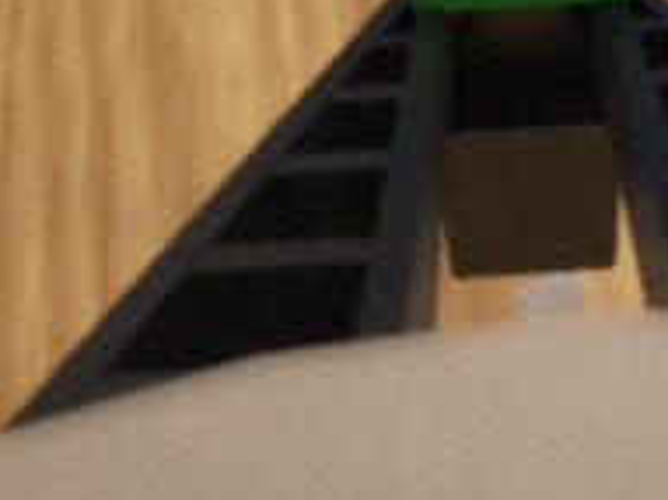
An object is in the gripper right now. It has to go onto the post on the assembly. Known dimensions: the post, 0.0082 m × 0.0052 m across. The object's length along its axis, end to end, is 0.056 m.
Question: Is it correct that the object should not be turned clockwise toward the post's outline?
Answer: Yes

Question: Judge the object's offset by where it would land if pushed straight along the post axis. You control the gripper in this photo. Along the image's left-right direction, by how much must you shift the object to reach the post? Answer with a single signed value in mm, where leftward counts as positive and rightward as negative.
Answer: -2.3 mm

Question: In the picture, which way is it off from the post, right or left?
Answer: left
